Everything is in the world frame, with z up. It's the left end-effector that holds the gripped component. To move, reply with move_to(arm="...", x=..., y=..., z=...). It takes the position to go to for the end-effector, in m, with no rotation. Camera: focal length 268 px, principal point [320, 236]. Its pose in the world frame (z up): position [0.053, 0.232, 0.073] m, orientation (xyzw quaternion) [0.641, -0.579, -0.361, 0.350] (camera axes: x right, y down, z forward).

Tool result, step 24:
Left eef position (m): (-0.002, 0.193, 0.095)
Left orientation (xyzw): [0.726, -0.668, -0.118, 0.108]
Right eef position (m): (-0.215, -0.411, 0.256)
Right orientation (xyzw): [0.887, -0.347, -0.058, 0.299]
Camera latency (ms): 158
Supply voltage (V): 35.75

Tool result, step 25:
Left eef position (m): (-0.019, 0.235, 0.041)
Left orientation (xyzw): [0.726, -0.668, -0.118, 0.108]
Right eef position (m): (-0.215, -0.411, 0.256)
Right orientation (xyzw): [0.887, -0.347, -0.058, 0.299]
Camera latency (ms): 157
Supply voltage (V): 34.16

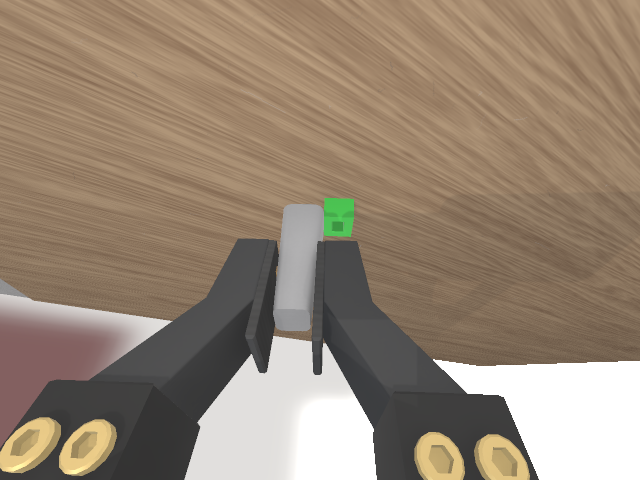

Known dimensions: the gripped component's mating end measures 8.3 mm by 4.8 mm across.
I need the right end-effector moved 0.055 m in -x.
move_to(arm="right", x=-0.270, y=-0.411, z=0.256)
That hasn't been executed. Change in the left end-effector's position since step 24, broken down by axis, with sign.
(-0.017, 0.042, -0.054)
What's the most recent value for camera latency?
157 ms
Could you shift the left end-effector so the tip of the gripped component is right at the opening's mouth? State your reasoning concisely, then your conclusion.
Now at (-0.019, 0.235, 0.041)
Move by (-0.021, -0.014, -0.008)
x: -0.019 - 0.021 = -0.040
y: 0.235 - 0.014 = 0.221
z: 0.041 - 0.008 = 0.033
=> move_to(arm="left", x=-0.040, y=0.221, z=0.033)
